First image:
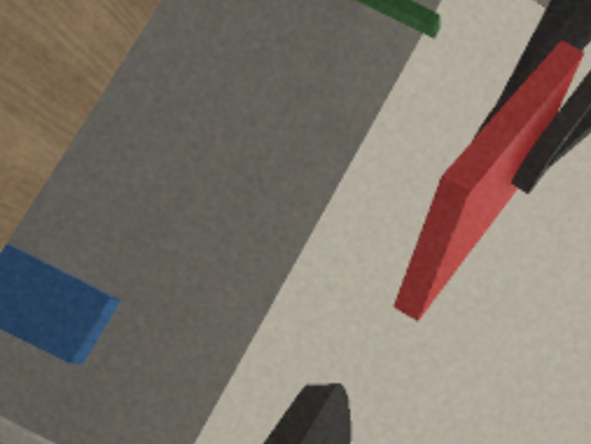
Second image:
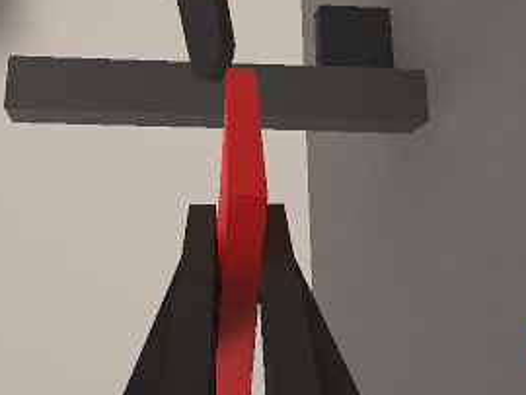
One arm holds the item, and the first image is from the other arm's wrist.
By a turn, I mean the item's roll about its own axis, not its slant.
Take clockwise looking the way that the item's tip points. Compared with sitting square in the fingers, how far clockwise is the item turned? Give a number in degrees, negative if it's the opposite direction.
4.9
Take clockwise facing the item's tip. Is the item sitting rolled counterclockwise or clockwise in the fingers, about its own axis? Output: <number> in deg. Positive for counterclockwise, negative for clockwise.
4.9
